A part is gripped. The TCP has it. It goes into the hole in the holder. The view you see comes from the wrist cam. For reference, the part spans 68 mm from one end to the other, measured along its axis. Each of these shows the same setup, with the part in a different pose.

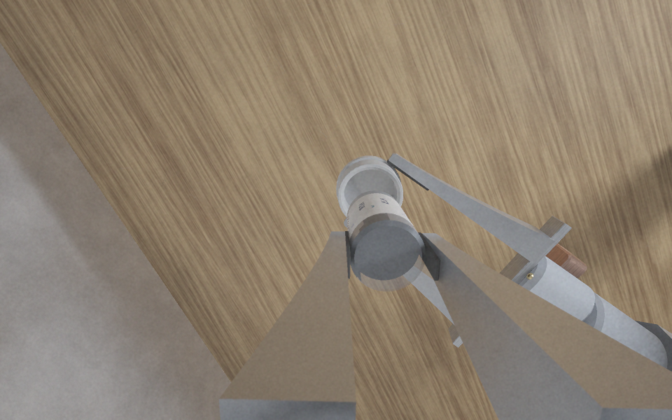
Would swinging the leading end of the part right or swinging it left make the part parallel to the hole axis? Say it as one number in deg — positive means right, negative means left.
1

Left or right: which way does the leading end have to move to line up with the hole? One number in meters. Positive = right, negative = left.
0.001

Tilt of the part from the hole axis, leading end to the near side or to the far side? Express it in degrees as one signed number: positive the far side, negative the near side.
4

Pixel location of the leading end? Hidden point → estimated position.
[373, 216]

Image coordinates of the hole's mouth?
[370, 196]

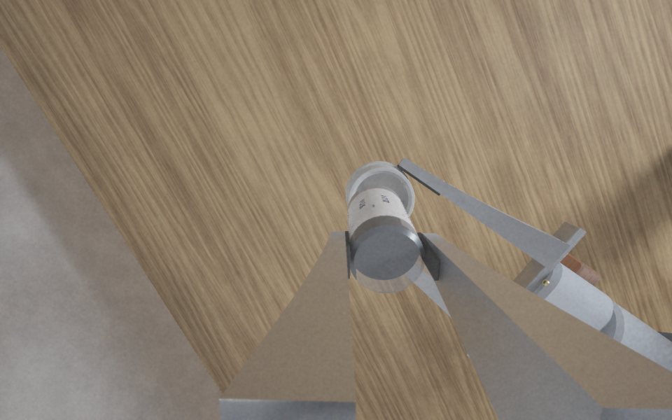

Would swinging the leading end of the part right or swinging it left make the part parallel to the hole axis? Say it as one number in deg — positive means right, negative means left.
0

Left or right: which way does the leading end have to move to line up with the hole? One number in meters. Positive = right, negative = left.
0.007

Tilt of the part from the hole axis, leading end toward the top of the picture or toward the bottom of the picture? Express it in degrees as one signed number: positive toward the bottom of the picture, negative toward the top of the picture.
-5

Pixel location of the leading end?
[374, 209]

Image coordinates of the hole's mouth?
[381, 200]

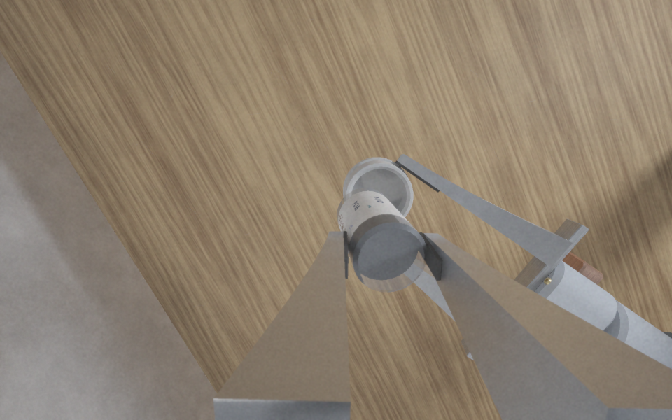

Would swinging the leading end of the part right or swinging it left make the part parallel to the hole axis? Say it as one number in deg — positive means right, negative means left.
7

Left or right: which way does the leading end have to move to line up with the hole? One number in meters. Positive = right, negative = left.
0.012

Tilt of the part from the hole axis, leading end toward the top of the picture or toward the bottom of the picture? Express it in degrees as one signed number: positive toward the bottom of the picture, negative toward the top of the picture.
-2

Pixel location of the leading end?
[363, 213]

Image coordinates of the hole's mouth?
[379, 197]

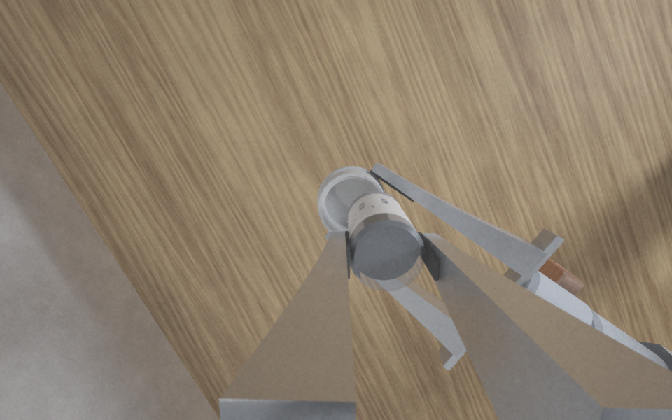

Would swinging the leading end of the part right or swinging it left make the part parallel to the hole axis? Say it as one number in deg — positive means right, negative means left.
0

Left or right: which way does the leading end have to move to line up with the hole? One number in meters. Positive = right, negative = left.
-0.013

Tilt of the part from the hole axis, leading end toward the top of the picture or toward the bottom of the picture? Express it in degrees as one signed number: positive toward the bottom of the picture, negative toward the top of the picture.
1

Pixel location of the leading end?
[374, 216]

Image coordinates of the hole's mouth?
[352, 207]

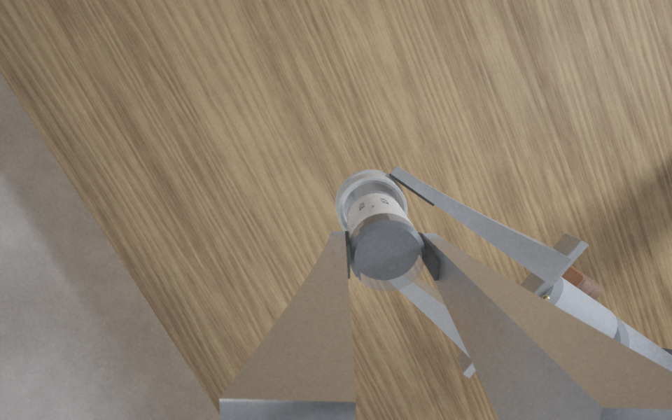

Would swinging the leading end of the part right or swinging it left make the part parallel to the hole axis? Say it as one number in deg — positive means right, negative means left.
0

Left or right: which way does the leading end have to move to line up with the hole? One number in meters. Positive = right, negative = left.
0.000

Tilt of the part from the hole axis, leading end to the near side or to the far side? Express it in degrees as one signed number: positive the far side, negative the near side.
0

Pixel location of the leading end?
[373, 216]

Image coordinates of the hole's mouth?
[372, 211]
